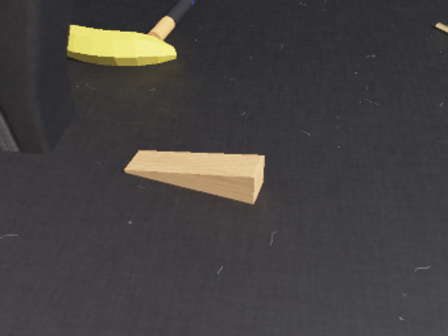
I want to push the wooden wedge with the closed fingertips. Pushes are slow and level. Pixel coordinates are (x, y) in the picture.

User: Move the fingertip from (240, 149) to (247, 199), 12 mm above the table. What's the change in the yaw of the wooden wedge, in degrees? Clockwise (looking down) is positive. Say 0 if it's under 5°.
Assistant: 38

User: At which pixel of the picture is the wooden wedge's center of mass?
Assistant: (209, 172)

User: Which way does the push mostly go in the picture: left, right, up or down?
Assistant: down
